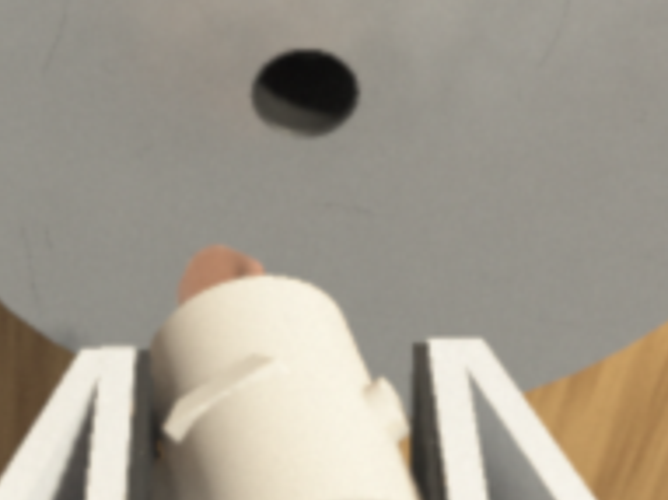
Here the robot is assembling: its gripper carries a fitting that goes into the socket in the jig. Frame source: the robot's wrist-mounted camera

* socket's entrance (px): [305, 94]
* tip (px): [213, 266]
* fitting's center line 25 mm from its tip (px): [280, 454]
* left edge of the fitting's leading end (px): [187, 271]
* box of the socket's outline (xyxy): [255, 52, 354, 134]
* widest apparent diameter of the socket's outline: 99 px
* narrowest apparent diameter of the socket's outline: 82 px
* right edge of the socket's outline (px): [354, 93]
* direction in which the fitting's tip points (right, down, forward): [-0.24, -0.61, 0.76]
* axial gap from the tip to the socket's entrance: 14 mm
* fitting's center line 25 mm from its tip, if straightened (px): [210, 463]

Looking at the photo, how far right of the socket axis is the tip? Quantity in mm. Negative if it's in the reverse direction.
-9

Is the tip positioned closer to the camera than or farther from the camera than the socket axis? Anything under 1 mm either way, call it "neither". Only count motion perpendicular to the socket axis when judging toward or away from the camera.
farther
